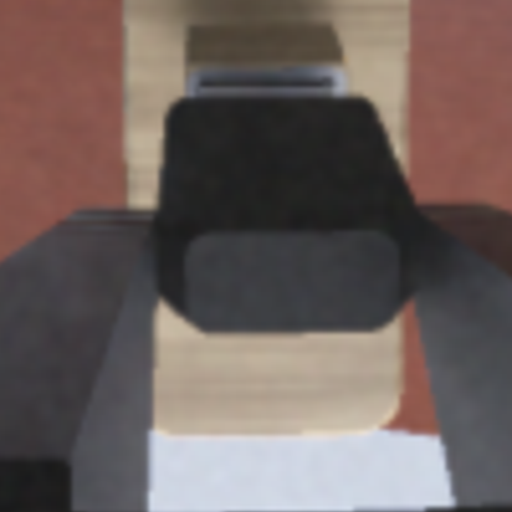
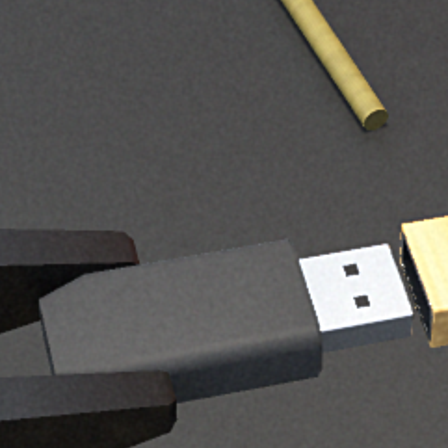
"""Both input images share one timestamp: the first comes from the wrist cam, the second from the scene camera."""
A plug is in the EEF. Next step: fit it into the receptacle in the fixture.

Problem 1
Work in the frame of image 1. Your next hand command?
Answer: It's lined up and straight, so push it straight in.

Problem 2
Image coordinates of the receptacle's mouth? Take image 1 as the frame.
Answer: (267, 104)

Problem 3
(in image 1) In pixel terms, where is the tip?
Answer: (266, 110)

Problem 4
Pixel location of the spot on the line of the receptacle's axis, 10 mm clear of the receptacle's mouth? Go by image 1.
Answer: (271, 133)

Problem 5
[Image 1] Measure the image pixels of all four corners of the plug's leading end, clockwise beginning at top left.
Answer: (198, 86), (334, 84), (333, 133), (198, 135)

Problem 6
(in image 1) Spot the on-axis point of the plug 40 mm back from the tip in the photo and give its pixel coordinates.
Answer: (289, 263)

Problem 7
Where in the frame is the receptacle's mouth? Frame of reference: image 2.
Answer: (416, 285)

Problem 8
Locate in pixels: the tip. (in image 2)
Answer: (400, 289)

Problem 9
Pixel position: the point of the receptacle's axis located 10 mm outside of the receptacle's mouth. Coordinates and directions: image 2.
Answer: (338, 300)

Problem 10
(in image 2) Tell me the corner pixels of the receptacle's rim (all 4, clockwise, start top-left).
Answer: (403, 237), (431, 309), (429, 335), (402, 262)

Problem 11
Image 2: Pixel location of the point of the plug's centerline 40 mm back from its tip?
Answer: (80, 347)

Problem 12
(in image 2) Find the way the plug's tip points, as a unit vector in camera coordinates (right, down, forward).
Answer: [0.96, -0.17, 0.23]

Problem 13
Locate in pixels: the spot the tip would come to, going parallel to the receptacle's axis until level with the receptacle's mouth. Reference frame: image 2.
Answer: (416, 286)

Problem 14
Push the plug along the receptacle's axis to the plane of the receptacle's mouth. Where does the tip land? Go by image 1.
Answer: (265, 104)
